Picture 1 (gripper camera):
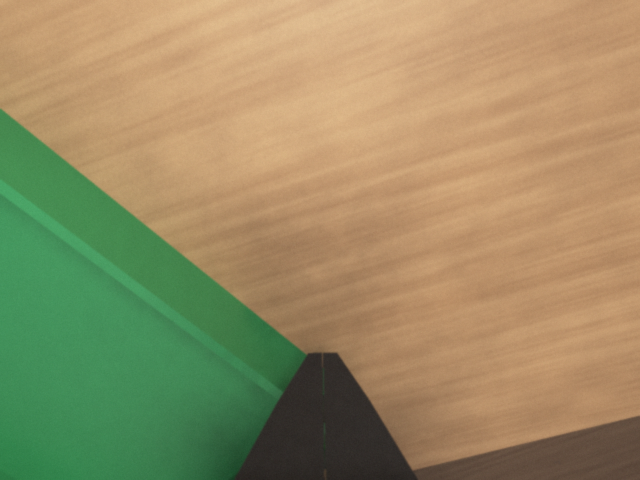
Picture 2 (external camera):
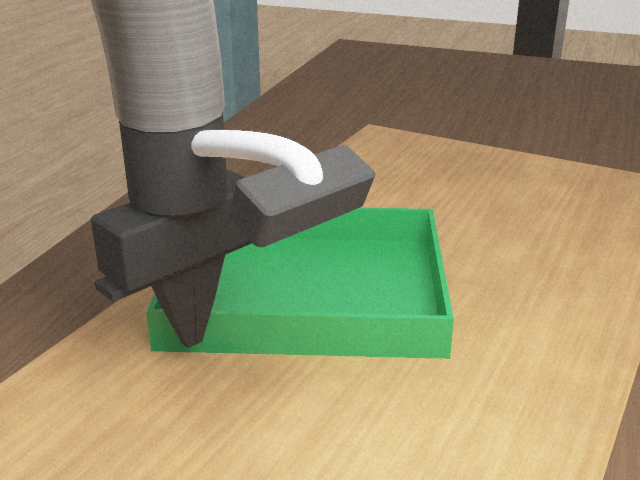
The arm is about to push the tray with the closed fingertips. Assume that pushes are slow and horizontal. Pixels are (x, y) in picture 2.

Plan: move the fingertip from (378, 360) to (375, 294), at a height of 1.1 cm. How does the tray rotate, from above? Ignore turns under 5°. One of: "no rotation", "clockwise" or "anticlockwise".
anticlockwise
